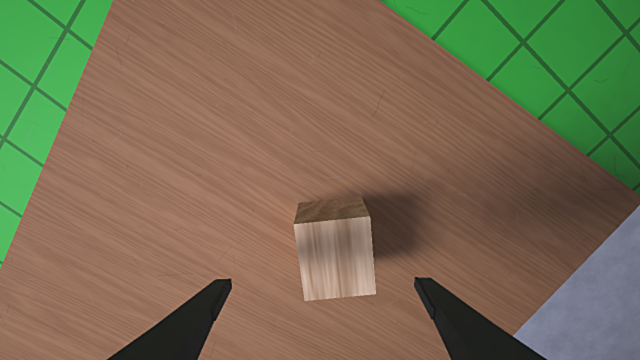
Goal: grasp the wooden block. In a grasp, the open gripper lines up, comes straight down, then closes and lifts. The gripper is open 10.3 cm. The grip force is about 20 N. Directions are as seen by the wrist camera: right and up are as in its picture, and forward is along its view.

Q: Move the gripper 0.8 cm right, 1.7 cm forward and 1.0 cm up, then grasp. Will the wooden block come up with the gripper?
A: No

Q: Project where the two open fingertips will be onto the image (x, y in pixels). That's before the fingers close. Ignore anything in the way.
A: (252, 257) and (417, 255)

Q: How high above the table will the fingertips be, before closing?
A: 4.4 cm

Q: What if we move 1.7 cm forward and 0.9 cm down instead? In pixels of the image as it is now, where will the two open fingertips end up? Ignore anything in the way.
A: (240, 287) and (405, 286)

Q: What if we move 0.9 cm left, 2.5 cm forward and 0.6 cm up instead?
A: (229, 259) and (387, 258)
